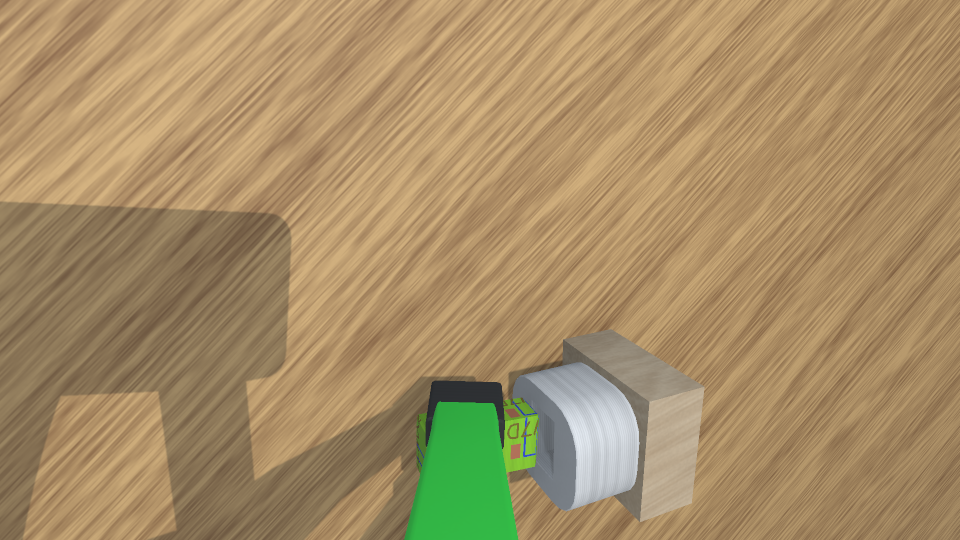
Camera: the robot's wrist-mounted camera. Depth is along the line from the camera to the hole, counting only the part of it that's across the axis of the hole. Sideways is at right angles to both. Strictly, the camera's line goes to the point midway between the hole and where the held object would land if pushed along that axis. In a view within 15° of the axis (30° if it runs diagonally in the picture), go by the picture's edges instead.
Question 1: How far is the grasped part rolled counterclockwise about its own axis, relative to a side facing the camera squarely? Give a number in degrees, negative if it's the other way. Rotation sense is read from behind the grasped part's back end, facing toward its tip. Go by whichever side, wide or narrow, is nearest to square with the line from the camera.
-35
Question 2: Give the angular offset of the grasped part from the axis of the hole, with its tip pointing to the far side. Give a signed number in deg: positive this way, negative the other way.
0
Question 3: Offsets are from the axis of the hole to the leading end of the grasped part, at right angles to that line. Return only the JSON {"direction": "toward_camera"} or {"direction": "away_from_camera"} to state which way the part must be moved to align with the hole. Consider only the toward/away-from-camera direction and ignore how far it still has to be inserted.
{"direction": "toward_camera"}
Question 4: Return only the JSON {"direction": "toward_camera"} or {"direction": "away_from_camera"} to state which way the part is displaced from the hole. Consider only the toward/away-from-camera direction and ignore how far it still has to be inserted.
{"direction": "away_from_camera"}
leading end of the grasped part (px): [530, 431]
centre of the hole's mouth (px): [542, 439]
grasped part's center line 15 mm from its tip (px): [476, 441]
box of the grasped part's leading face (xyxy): [521, 399, 539, 463]
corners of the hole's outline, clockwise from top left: [531, 399], [554, 422], [553, 481], [530, 455]
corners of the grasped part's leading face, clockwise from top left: [524, 399], [539, 415], [535, 463], [521, 445]
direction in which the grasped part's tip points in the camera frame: [0.93, -0.07, 0.36]
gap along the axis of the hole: 0.2 cm
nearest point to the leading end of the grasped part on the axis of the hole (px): [535, 441]
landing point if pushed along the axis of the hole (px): [536, 429]
